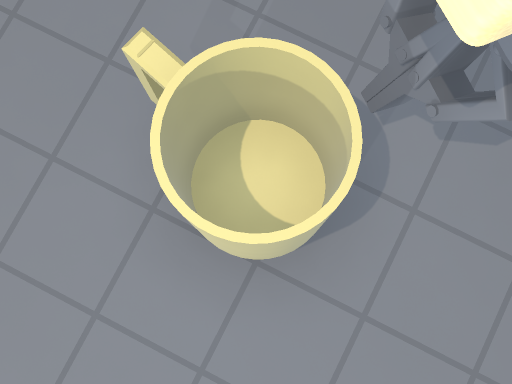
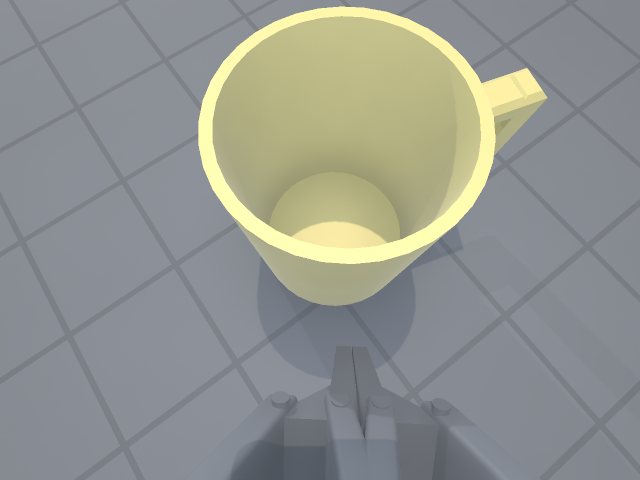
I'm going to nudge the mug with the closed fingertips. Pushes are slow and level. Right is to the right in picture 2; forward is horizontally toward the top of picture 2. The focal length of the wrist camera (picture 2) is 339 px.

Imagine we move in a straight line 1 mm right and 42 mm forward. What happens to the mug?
It slides along with almost no turn.
